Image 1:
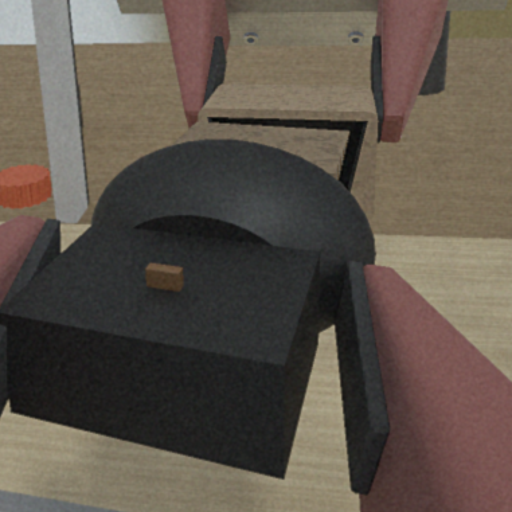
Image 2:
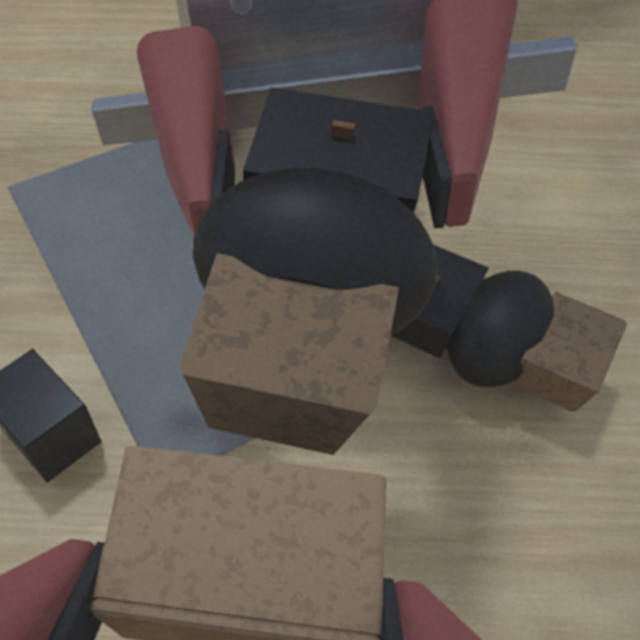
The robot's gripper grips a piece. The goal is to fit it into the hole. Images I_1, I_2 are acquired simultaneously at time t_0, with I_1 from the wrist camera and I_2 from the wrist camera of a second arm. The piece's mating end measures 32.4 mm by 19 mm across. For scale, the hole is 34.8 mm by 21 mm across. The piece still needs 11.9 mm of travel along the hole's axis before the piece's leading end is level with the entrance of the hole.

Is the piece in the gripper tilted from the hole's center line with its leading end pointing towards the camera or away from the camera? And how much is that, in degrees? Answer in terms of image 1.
towards, 2 degrees
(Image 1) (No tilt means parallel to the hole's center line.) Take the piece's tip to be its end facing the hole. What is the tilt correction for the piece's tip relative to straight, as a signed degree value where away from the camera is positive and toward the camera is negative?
+2°
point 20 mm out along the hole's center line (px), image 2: (265, 388)
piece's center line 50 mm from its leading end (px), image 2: (326, 207)
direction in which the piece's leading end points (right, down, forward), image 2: [-0.25, 0.88, -0.40]
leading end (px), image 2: (272, 419)
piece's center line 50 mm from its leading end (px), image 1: (198, 285)
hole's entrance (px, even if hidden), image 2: (253, 490)
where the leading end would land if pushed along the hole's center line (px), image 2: (264, 483)
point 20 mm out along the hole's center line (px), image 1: (277, 198)
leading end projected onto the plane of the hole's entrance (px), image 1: (276, 148)
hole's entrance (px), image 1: (285, 164)
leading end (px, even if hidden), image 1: (271, 166)
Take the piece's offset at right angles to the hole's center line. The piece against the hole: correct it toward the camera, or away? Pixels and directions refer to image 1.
away
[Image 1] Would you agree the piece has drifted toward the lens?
Yes
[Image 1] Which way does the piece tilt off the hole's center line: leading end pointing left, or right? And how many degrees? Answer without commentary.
right, 6 degrees
